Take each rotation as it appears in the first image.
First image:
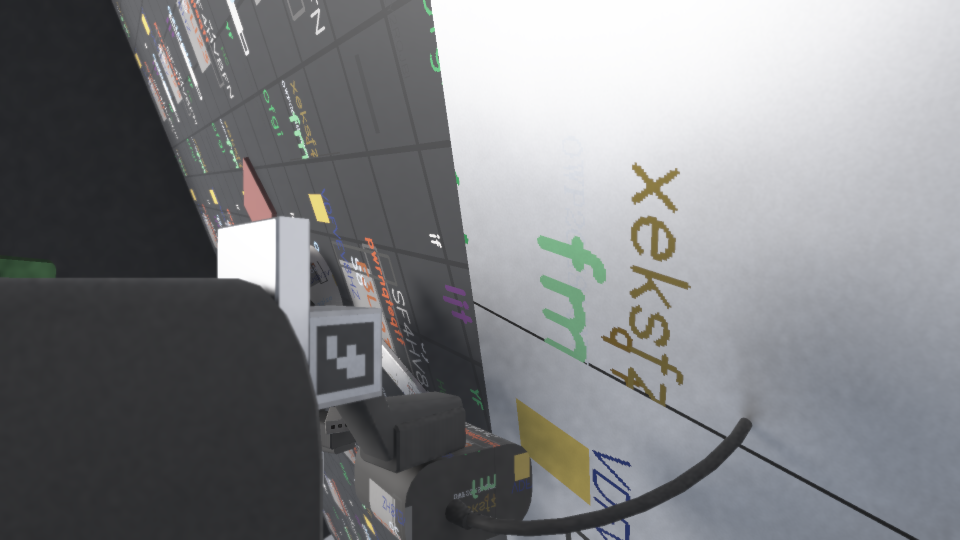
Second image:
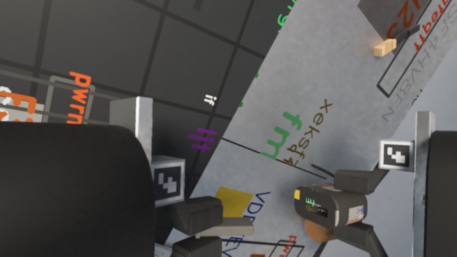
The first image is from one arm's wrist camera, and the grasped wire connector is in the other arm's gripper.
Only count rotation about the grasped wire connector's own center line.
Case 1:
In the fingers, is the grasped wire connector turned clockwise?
no
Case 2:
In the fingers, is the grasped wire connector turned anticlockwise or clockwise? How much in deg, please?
5.3 degrees anticlockwise
